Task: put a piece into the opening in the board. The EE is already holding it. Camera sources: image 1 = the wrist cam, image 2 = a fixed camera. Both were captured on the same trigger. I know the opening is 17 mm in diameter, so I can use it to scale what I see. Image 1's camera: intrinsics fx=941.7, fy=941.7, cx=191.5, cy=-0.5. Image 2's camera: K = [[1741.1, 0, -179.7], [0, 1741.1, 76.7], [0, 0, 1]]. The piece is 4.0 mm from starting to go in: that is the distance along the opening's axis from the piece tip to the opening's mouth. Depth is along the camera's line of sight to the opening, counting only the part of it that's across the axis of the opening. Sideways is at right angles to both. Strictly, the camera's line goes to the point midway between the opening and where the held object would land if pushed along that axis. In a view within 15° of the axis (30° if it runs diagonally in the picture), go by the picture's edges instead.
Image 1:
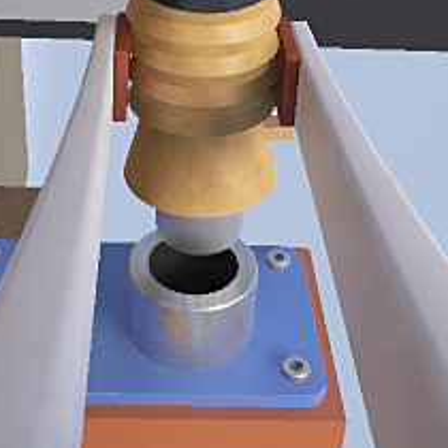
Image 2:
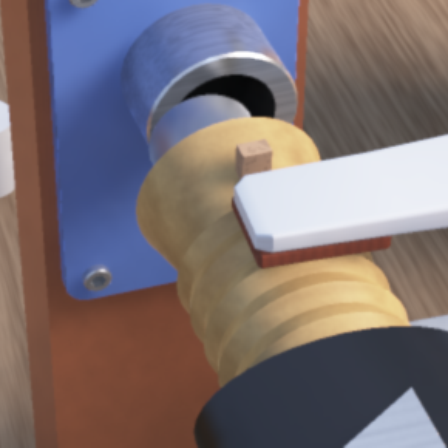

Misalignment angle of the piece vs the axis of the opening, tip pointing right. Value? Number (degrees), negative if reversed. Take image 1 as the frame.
2
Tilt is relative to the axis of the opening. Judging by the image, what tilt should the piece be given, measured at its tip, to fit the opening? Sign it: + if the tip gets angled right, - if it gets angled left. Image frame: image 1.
-2°
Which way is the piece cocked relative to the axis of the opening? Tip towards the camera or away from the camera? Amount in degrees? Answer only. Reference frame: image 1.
0°
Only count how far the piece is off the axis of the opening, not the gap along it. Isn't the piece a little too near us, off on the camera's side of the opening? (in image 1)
No
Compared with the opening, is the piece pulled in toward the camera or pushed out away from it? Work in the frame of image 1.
Pushed out
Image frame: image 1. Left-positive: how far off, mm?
-1 mm
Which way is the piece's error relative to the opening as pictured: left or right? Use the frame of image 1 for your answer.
Right
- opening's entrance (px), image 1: (193, 263)
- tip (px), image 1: (199, 227)
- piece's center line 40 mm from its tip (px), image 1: (202, 41)
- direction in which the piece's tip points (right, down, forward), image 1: [-0.01, 0.91, 0.42]
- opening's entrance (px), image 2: (223, 118)
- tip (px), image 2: (198, 135)
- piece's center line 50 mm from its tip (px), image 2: (324, 374)
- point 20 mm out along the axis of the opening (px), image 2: (269, 199)
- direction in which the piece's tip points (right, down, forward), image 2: [-0.16, -0.60, 0.78]
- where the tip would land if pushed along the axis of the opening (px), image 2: (190, 119)
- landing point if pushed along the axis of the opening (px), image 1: (198, 244)
